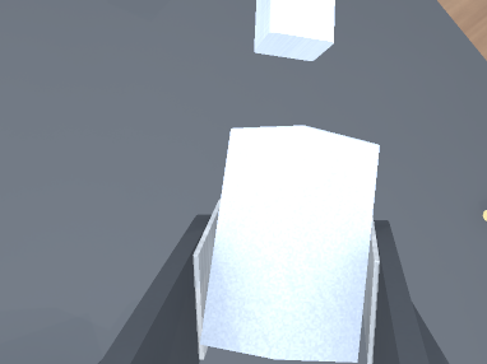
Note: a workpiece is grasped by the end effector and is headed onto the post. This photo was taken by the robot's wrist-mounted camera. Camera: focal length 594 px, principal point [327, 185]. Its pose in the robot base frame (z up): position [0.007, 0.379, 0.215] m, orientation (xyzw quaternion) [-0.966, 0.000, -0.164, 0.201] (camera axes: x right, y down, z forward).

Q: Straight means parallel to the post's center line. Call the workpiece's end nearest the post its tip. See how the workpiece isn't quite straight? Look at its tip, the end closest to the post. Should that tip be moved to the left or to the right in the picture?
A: Left

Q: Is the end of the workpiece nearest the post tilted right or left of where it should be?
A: right

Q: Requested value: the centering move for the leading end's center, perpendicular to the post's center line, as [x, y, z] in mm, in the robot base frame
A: [-2.2, 1.3, -4.0]

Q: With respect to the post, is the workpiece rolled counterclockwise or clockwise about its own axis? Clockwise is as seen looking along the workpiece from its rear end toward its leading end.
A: counterclockwise

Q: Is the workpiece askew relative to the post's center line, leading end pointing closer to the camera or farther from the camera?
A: farther

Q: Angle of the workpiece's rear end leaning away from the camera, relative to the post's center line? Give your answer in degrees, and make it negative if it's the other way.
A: -3

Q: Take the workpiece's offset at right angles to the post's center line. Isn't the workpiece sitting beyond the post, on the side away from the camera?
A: No

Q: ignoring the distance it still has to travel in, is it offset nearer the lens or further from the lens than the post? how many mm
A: nearer the lens, 3 mm

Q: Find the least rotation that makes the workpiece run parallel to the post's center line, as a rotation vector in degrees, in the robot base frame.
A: [1, -2, 5]

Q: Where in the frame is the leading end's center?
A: [306, 145]

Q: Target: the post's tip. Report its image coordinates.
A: [292, 47]

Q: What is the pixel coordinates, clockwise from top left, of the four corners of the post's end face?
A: [269, 31], [335, 42], [312, 61], [253, 52]

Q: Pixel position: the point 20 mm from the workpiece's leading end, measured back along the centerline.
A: [293, 253]

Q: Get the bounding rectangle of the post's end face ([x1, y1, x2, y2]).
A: [253, 31, 335, 61]

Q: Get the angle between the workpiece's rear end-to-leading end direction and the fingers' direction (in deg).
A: 60

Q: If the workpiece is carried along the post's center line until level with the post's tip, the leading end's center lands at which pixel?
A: [310, 42]
